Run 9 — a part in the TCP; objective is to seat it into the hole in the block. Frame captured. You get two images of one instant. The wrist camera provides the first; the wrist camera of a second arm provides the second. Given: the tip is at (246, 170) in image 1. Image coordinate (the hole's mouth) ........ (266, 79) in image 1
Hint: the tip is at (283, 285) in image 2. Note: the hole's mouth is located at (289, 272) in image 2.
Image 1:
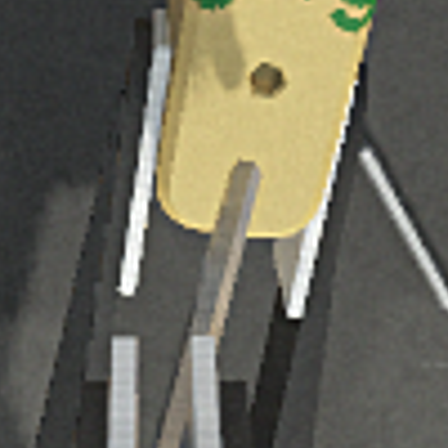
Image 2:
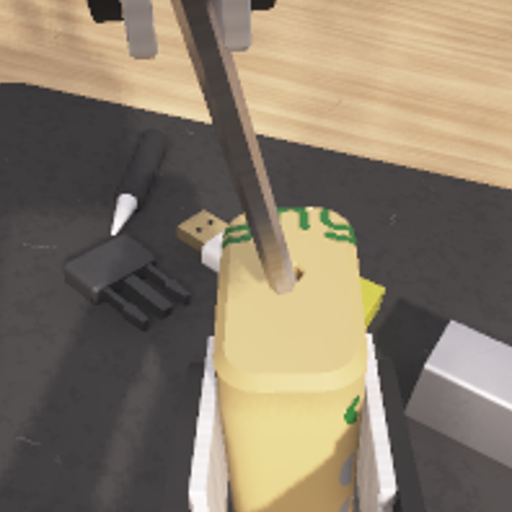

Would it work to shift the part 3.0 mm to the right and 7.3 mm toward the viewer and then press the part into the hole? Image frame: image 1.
No. Tilt the part's back end 13° to the right and 9° toward the viewer, pivoting on its tip. Twist it 9° clockwise, as seen from its back end. Then make that move, and slide it straight in.
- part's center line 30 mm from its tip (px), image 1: (187, 389)
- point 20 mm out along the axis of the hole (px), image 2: (287, 124)
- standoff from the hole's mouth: 4.6 mm
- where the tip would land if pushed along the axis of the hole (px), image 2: (284, 314)
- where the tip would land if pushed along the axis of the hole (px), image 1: (244, 149)
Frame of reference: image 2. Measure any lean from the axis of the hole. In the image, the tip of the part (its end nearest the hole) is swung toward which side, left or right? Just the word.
right
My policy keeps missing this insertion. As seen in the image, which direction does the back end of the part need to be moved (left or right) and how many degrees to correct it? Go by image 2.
Right, 10 degrees
